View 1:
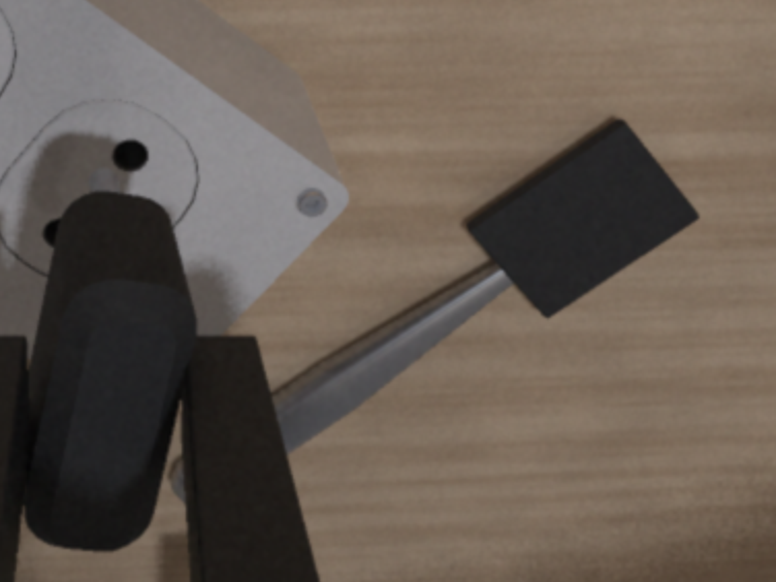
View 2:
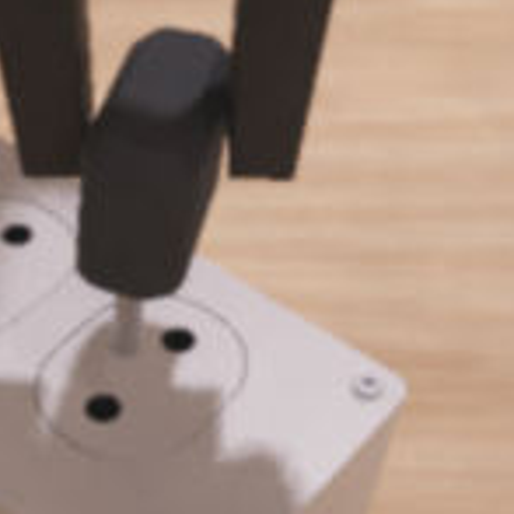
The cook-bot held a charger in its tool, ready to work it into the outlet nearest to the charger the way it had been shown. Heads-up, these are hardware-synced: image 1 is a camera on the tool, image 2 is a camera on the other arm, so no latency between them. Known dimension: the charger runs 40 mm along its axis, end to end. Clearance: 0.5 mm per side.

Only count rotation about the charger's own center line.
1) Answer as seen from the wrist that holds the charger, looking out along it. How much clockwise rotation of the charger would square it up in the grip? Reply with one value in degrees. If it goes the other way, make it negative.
-12
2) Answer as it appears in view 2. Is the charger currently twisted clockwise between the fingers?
Yes
